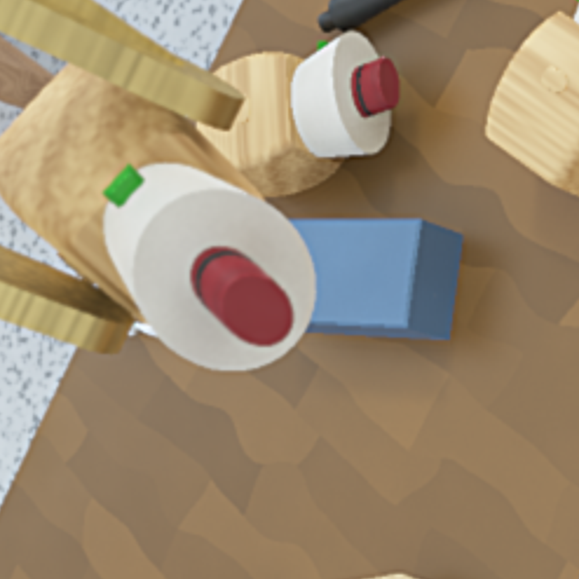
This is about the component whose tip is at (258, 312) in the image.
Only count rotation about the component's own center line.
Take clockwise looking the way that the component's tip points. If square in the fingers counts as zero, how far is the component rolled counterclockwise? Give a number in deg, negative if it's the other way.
19.8

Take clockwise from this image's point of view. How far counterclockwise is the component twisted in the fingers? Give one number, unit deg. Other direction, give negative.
-19.8

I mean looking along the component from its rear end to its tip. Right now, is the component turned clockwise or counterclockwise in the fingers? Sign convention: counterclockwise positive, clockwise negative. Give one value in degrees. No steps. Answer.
19.8

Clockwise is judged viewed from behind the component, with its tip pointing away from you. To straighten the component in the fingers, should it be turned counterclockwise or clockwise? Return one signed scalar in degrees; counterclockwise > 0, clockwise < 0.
-19.8
